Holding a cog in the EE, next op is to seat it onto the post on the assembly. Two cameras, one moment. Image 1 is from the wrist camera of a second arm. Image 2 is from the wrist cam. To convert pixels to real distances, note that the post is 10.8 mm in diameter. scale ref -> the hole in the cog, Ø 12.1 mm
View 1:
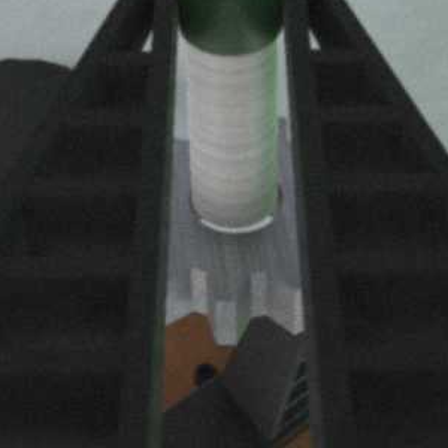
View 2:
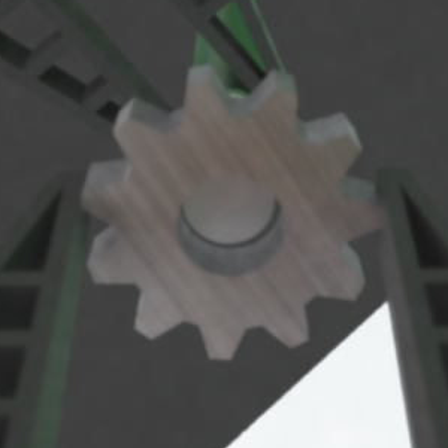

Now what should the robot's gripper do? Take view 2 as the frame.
It's lined up and straight, so push it straight on.
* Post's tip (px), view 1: [234, 197]
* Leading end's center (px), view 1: [236, 197]
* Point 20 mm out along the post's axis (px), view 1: [236, 302]
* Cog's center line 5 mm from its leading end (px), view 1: [236, 225]
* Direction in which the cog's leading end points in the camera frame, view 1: [-0.01, -0.84, -0.55]
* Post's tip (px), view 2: [228, 201]
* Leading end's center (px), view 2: [230, 201]
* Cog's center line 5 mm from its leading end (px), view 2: [230, 217]
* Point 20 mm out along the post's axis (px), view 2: [228, 275]
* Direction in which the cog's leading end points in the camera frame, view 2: [-0.02, -0.35, 0.94]
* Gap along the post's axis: 0.2 mm
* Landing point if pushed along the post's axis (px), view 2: [230, 200]
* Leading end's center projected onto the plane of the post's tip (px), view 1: [236, 196]
